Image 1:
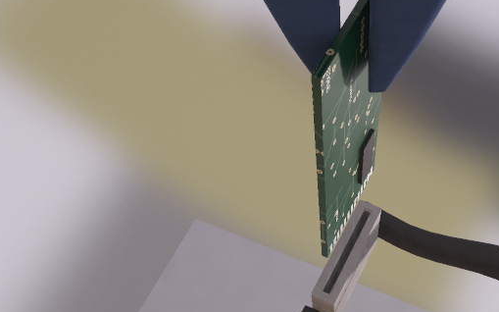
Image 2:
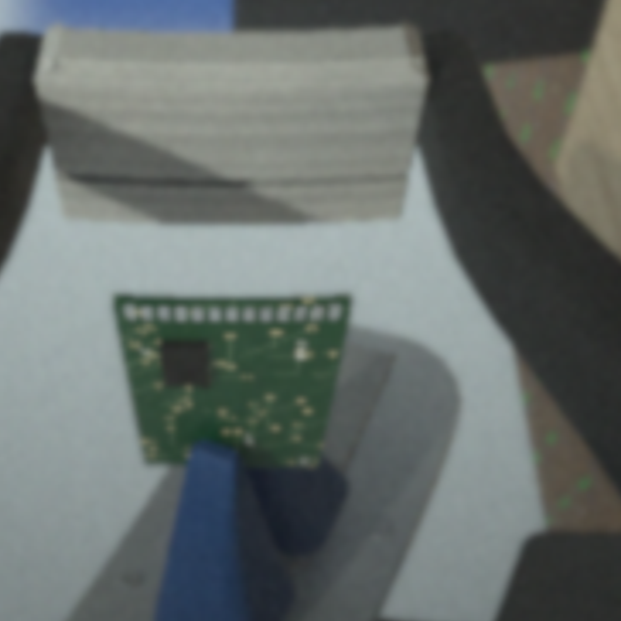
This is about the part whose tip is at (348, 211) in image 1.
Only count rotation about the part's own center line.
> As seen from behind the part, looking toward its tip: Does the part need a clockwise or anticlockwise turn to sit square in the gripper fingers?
anticlockwise
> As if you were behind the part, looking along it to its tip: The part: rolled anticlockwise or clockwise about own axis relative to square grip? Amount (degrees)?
25 degrees clockwise
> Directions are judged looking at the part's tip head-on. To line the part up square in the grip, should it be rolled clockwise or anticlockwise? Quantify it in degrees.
25 degrees clockwise
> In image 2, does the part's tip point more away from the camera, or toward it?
toward
